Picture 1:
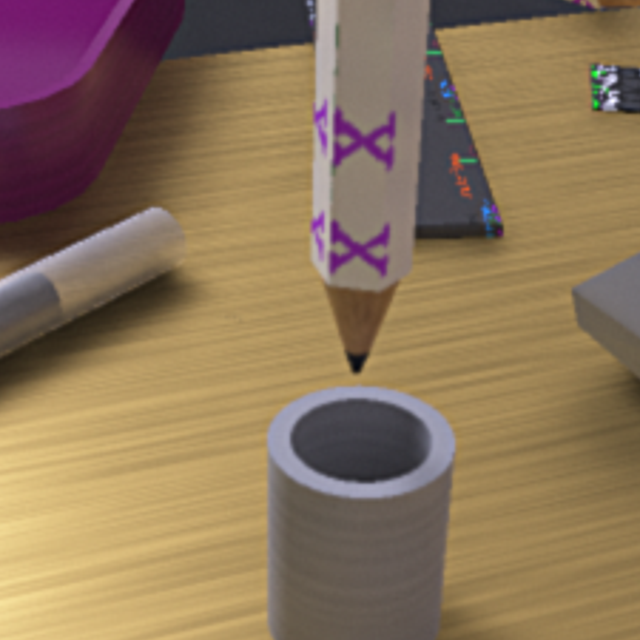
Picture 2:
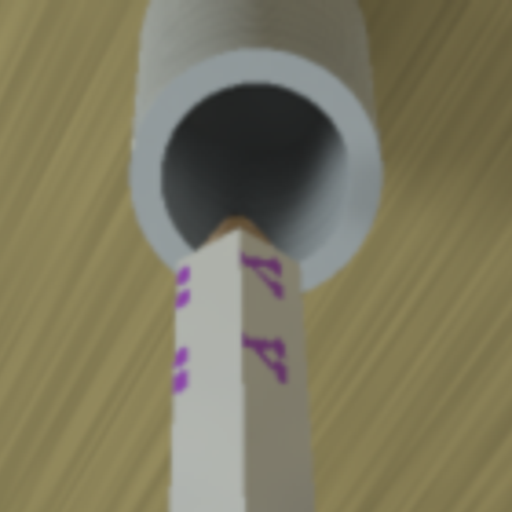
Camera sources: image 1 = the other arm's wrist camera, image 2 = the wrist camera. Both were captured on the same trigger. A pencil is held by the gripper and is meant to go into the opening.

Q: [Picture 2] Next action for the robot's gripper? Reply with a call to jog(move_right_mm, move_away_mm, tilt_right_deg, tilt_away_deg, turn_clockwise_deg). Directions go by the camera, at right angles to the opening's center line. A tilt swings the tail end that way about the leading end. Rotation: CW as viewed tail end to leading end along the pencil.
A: jog(1.5, 0.6, 0, 0, 0)
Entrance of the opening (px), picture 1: (361, 439)
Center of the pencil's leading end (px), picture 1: (356, 371)
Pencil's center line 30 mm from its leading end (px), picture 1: (368, 115)
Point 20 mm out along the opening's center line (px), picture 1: (368, 282)
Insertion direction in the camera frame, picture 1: [-0.04, 0.82, 0.57]
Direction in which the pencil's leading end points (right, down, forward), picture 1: [-0.05, 0.82, 0.57]
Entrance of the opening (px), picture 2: (256, 181)
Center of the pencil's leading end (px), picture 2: (237, 217)
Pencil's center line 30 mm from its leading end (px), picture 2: (240, 413)
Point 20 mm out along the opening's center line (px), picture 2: (257, 297)
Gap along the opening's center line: 8.0 mm
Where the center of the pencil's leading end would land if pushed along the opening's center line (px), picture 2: (237, 173)
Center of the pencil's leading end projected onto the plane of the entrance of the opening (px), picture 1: (353, 431)
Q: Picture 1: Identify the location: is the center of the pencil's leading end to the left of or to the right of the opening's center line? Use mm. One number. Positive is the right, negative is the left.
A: -0.9
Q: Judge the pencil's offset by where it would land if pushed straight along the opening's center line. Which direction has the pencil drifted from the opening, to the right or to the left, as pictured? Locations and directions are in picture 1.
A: It has drifted to the left.
